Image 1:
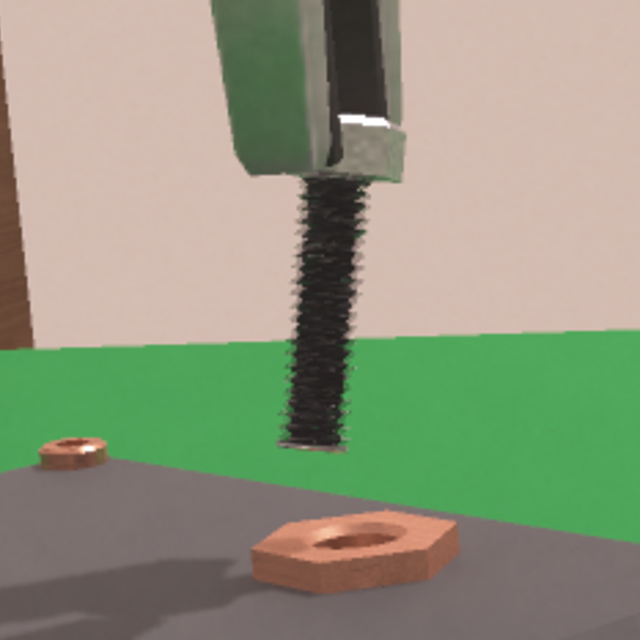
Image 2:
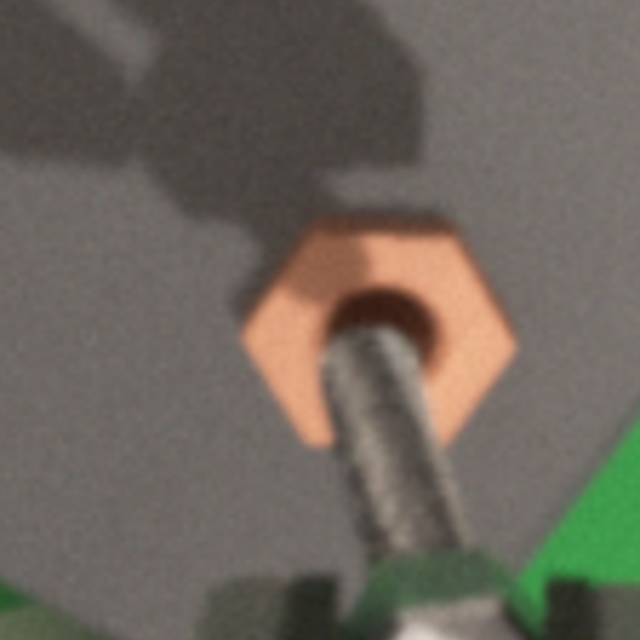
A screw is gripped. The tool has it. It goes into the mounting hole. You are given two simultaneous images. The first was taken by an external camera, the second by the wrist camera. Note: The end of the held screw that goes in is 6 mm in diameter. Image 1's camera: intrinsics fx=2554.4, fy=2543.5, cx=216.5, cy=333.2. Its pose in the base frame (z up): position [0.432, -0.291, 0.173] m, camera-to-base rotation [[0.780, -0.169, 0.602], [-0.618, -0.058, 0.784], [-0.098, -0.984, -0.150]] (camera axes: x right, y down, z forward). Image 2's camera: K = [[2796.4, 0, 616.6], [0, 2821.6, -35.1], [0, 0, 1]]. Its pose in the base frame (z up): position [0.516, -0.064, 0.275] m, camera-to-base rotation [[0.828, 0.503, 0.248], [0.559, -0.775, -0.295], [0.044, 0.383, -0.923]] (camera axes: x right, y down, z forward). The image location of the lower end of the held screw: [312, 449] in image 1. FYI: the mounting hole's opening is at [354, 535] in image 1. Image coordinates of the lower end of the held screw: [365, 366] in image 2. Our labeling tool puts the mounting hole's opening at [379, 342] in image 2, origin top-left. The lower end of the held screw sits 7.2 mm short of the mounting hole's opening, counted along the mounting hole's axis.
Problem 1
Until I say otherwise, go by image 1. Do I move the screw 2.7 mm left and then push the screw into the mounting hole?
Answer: No. That move goes the wrong way. Swing the screw's rear end 10° left and 9° to the near side, pivoting on its tip. Shift the screw 2.7 mm right. Then guide it straight in.
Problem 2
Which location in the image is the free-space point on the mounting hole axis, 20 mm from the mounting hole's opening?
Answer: [331, 286]
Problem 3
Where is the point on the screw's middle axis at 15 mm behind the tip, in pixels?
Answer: [328, 259]
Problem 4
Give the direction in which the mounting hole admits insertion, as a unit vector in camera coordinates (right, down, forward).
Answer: [0.10, 0.98, 0.15]
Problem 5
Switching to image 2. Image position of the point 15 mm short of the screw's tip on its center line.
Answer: [412, 536]
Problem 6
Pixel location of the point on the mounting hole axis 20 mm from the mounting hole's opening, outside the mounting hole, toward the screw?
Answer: [366, 530]
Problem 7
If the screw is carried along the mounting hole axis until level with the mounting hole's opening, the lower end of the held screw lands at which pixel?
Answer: [369, 304]
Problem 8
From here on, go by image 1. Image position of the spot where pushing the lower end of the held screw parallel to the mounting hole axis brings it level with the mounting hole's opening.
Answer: [320, 537]
